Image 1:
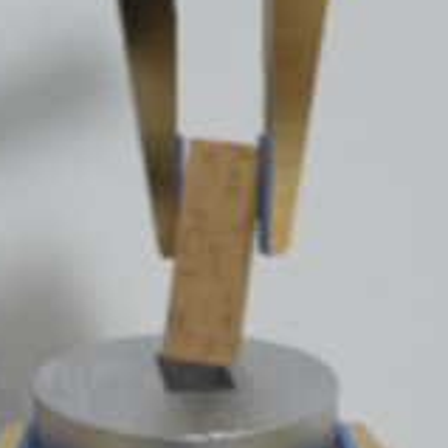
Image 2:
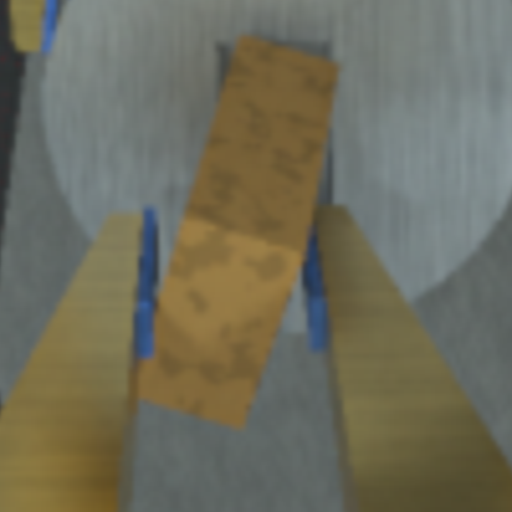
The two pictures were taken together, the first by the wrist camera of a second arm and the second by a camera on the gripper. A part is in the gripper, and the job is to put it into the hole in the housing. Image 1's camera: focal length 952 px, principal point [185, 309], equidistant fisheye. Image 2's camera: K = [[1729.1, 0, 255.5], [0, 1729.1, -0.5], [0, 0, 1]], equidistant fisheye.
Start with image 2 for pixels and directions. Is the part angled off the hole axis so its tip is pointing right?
yes

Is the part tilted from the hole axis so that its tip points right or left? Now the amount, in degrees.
right, 10 deg

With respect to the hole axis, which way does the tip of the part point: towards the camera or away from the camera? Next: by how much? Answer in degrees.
towards, 10 deg

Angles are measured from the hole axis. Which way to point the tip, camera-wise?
Away from the camera.

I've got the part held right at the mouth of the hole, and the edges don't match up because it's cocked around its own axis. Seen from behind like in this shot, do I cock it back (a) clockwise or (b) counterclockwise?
b

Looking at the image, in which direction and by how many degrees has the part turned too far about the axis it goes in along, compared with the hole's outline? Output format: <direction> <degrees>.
clockwise 17

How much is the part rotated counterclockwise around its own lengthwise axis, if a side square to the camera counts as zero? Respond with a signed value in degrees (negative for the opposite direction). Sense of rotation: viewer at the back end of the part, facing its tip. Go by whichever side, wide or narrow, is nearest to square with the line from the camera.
-3

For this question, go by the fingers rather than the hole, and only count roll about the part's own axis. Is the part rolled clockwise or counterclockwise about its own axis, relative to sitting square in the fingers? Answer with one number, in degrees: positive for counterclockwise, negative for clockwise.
-17

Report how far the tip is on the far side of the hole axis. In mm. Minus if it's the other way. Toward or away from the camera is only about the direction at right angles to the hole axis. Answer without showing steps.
-2

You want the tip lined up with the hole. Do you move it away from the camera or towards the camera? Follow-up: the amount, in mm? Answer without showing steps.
away, 2 mm
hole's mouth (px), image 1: [193, 370]
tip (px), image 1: [202, 355]
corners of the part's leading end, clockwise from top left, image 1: [161, 356], [181, 346], [239, 354], [225, 366]
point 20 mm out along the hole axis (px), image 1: [193, 268]
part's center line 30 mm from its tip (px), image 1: [223, 197]
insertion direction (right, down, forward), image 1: [0.00, 0.96, 0.27]
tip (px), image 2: [263, 130]
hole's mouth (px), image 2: [275, 138]
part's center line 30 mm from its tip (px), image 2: [227, 274]
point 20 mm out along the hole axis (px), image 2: [282, 198]
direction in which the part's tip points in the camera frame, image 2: [0.12, -0.41, 0.90]
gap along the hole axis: 4 mm
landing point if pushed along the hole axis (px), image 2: [262, 120]
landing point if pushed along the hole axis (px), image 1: [202, 374]
